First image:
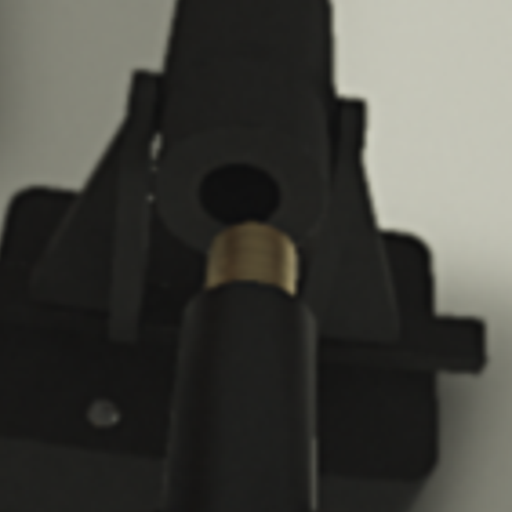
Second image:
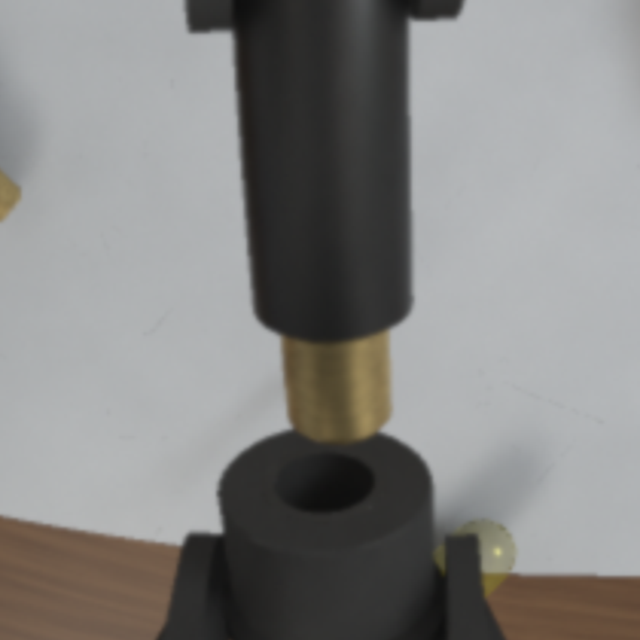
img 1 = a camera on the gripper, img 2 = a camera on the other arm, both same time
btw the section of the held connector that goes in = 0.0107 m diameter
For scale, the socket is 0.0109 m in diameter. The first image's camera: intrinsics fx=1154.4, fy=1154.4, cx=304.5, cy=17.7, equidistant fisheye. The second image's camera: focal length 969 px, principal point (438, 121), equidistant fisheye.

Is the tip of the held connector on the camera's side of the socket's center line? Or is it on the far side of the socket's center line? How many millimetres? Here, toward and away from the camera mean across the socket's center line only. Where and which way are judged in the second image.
1.4 mm to the camera's side
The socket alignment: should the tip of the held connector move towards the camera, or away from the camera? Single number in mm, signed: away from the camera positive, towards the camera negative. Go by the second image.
1.4
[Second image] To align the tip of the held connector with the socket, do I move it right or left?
Left
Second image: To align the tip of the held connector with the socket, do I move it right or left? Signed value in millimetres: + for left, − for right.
2.1
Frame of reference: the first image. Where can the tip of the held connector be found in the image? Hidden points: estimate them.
(252, 247)
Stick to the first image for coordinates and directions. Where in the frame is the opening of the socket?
(239, 195)
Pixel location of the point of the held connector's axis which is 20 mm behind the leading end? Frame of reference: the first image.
(246, 364)
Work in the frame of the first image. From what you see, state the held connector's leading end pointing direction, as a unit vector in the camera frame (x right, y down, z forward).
[0.00, -0.51, 0.86]
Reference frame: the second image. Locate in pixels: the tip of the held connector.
(340, 423)
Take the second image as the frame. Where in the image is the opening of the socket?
(324, 482)
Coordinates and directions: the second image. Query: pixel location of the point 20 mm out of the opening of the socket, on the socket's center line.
(312, 320)
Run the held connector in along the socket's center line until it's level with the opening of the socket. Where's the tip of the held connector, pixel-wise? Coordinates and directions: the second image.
(344, 488)
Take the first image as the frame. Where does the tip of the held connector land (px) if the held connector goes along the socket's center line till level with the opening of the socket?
(255, 204)
